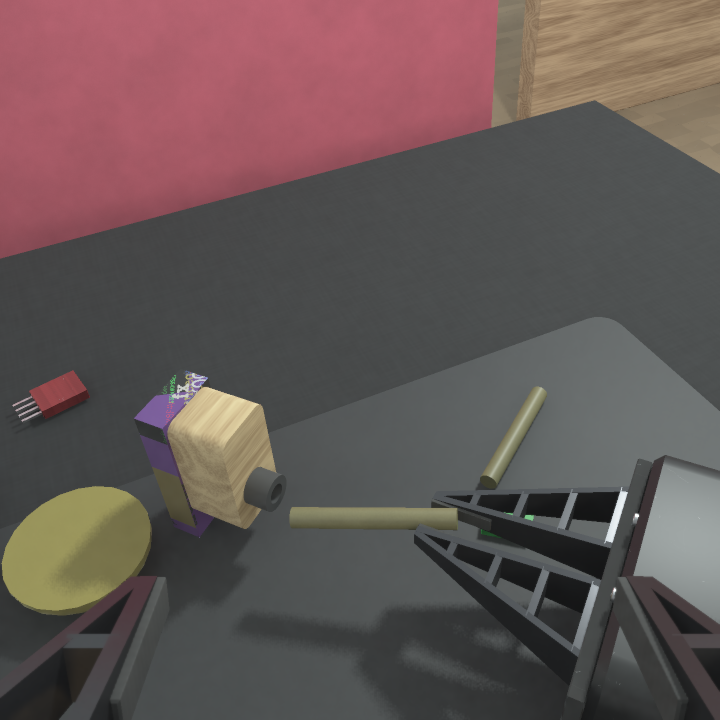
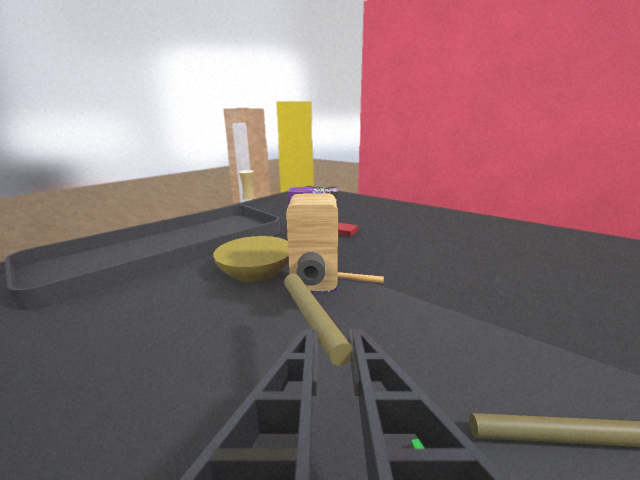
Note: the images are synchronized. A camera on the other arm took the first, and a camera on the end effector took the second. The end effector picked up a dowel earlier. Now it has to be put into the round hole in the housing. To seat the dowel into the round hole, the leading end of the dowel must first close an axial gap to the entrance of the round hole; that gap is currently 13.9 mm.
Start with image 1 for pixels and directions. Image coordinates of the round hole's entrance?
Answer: [276, 493]
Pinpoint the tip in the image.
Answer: [292, 517]
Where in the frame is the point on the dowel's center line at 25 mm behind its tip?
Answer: [351, 518]
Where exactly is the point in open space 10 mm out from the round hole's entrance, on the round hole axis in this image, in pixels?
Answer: [296, 501]
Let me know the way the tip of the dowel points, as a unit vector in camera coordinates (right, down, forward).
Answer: [-0.98, 0.03, 0.19]
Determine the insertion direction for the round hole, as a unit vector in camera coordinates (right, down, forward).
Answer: [-0.89, -0.26, 0.37]
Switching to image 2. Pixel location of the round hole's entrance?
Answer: [310, 272]
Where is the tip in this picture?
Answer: [292, 281]
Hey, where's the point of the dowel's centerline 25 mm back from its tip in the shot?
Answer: [305, 301]
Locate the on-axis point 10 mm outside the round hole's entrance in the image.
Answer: [310, 281]
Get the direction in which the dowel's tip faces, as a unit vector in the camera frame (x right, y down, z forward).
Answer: [-0.33, -0.25, 0.91]
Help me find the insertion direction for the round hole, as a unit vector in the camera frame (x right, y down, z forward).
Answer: [0.00, -0.36, 0.93]
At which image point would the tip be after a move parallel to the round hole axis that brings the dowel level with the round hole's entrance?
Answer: [294, 269]
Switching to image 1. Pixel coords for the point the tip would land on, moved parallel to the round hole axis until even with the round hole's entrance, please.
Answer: [263, 506]
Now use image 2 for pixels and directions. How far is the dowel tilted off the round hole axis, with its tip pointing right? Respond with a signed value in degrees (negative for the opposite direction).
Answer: -19
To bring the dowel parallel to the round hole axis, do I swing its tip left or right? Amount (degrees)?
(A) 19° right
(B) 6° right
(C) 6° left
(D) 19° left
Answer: A
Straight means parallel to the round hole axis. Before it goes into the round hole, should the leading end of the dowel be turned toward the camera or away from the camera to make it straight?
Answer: toward
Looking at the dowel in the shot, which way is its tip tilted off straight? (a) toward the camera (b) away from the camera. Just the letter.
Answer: b
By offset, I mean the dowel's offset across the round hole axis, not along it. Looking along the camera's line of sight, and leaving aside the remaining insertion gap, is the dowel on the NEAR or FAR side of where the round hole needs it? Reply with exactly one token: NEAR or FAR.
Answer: NEAR
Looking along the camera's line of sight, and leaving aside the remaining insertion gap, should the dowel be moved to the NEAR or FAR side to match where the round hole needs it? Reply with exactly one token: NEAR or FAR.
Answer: FAR
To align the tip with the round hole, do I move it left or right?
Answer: right
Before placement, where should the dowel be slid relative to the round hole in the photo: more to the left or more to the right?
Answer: It should be slid more to the right.
